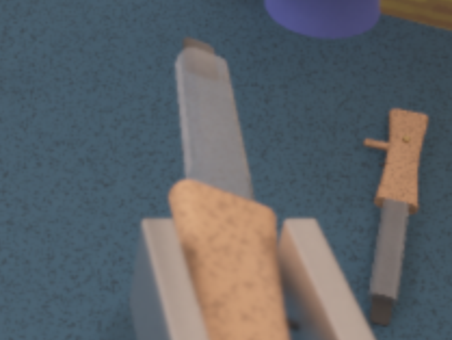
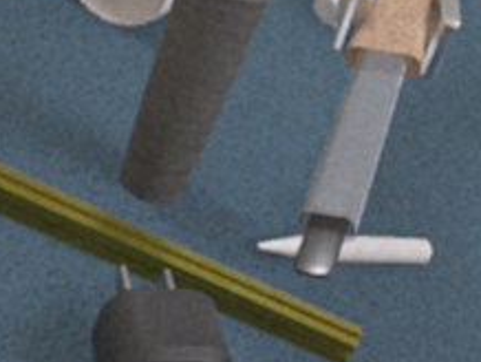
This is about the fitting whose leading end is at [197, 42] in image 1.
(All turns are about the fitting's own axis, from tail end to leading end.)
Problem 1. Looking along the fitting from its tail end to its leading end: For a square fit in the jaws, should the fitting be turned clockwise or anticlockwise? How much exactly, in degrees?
Anticlockwise, 17 deg
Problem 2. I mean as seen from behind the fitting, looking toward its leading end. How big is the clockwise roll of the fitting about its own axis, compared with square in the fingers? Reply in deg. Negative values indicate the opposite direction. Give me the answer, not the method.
17
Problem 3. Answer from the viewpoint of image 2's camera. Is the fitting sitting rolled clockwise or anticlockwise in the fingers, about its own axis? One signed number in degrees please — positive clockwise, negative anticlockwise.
-17
